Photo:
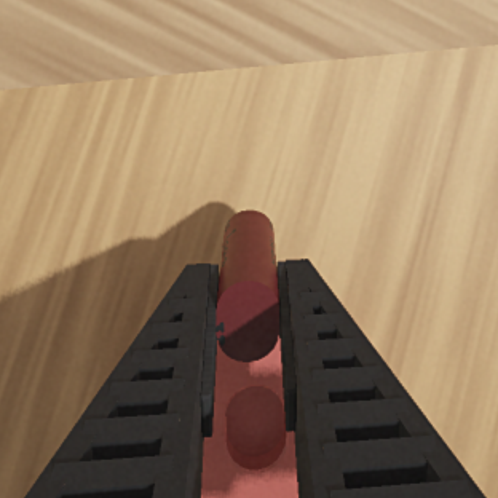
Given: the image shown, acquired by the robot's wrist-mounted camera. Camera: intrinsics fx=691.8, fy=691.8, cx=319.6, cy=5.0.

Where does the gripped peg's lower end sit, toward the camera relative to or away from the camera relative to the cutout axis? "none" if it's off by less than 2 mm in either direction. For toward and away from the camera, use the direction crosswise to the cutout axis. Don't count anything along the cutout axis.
toward

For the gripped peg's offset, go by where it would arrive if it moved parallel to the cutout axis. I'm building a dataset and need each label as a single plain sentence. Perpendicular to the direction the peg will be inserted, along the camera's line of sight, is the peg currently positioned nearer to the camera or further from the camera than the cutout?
It is positioned nearer to the camera.

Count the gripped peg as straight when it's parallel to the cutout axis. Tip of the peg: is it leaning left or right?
Right.

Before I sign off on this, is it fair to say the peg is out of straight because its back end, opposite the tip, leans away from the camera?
Yes
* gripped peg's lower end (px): [249, 242]
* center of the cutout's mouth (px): [255, 428]
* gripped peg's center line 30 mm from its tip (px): [248, 321]
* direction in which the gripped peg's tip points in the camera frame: [-0.10, -0.09, 0.99]
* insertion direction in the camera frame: [-0.13, 0.14, 0.98]
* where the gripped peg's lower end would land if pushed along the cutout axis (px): [248, 239]
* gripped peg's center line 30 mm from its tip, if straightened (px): [253, 277]
